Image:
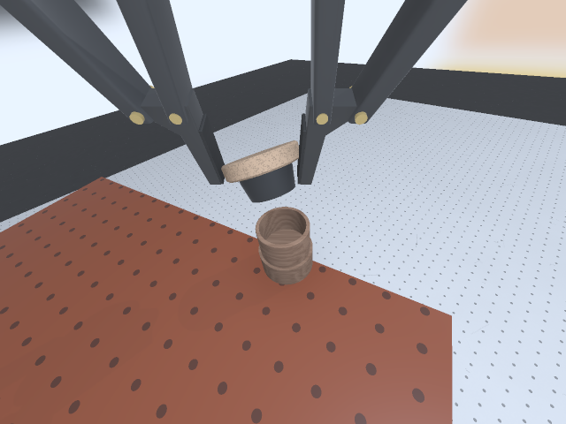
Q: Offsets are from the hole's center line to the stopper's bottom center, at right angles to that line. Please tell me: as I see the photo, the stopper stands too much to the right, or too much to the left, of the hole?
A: Too much to the left

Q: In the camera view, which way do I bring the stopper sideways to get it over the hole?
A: To the right

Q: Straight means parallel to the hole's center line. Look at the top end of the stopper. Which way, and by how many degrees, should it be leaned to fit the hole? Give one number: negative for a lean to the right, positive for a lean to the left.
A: -11°

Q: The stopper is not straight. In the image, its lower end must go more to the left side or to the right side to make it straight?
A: left

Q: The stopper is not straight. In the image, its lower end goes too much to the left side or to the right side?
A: right

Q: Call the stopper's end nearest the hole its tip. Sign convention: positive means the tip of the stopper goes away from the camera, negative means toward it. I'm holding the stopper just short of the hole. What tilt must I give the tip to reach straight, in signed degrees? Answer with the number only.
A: 25
